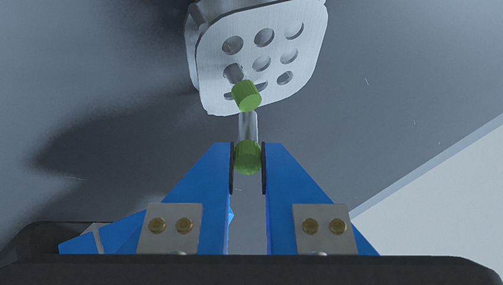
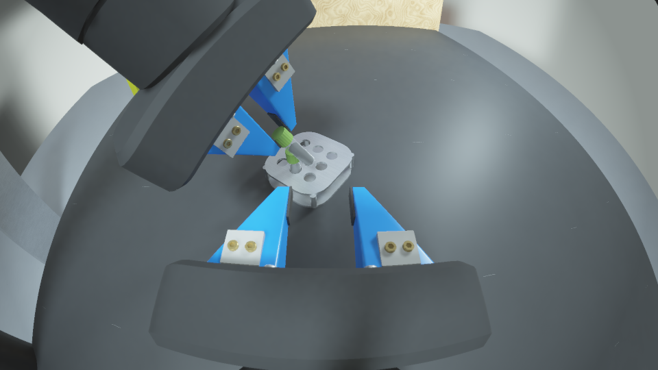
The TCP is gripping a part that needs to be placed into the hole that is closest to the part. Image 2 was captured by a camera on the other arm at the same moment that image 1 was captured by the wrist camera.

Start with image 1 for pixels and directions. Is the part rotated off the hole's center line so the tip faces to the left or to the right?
right

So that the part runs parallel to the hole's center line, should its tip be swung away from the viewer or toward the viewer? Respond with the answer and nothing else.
toward

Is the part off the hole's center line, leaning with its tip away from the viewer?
yes

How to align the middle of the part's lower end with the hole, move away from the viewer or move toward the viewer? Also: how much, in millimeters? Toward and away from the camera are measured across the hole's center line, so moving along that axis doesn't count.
toward, 1.2 mm

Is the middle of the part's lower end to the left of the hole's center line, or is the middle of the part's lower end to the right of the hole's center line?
right

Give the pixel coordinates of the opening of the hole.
(232, 93)

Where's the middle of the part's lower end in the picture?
(247, 115)

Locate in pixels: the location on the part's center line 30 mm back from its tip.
(247, 152)

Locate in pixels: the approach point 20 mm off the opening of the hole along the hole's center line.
(248, 122)

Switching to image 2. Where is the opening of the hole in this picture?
(309, 177)

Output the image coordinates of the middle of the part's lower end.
(310, 162)

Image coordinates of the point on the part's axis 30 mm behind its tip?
(285, 139)

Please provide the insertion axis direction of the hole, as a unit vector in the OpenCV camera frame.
[0.04, 0.62, 0.78]

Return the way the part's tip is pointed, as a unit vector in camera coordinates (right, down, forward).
[0.54, 0.44, 0.72]

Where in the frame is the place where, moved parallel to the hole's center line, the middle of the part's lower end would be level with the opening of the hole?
(311, 176)

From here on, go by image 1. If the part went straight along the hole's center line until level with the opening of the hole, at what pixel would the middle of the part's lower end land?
(236, 93)

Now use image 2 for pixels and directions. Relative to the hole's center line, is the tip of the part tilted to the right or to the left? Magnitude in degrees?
right, 30.7 degrees

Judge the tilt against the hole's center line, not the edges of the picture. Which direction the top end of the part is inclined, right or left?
It is inclined to the left.

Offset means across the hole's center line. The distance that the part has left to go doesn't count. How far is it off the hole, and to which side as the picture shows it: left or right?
1.7 mm to the right

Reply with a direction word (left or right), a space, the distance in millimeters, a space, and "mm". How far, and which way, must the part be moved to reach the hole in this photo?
left 1.7 mm

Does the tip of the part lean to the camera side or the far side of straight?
It leans to the far side, by 3.1°.

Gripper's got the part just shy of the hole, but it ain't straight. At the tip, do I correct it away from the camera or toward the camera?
Toward
